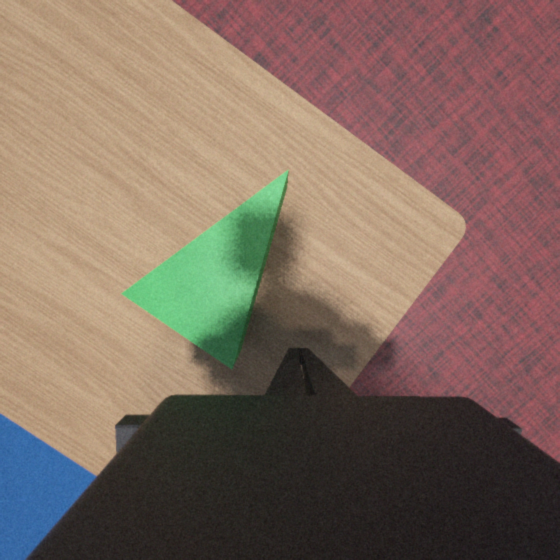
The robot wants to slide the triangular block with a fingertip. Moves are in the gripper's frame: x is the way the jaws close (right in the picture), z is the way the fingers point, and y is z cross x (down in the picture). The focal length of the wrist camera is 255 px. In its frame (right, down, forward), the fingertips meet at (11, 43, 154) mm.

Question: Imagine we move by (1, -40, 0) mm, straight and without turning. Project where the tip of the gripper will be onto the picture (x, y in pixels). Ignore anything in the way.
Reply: (301, 284)

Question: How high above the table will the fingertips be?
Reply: 6 mm

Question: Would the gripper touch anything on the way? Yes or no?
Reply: No

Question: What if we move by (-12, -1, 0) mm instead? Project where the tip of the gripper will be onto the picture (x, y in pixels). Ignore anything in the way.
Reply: (278, 349)

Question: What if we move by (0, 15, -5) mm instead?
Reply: (298, 378)

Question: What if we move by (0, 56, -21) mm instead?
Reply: (299, 466)

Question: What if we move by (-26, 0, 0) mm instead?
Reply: (254, 350)
